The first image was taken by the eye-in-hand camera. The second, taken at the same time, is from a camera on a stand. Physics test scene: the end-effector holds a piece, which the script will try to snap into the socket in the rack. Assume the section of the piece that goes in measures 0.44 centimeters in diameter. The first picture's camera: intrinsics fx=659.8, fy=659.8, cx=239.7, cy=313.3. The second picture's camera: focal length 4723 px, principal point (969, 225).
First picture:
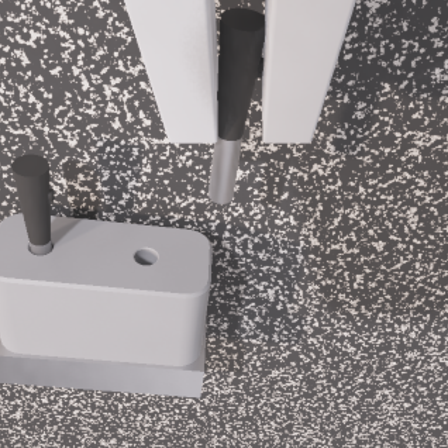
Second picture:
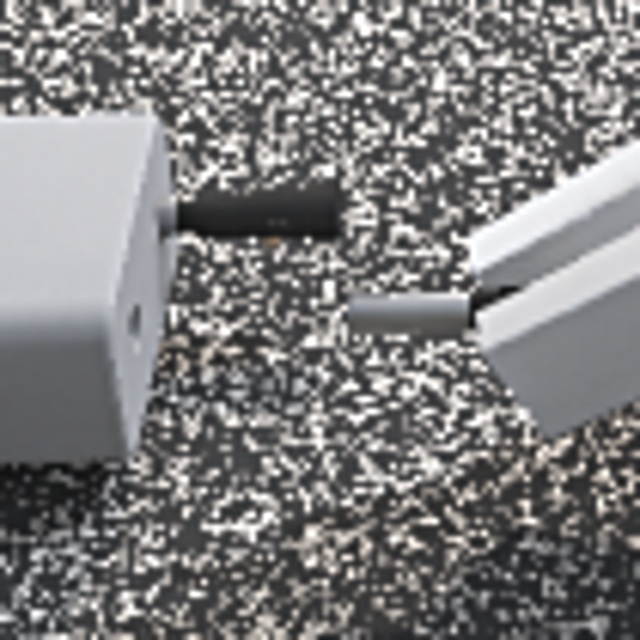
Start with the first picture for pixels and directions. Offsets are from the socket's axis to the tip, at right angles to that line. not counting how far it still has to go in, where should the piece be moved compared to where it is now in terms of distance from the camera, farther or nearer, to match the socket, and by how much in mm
farther, 10.1 mm
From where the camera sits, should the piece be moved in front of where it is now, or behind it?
behind
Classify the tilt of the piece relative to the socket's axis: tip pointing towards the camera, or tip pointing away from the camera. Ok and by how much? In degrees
0°
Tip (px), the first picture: (220, 196)
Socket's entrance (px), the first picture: (146, 256)
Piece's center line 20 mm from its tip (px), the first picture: (234, 93)
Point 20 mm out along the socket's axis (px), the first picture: (148, 181)
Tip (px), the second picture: (351, 316)
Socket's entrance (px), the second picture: (136, 327)
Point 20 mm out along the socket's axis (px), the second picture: (314, 321)
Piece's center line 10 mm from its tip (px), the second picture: (443, 312)
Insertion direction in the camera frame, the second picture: [-1.00, 0.03, 0.00]
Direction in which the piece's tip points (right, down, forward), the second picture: [-1.00, 0.04, 0.00]
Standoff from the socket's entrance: 26.3 mm
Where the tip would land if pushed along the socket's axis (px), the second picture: (108, 324)
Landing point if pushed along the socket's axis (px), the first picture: (206, 296)
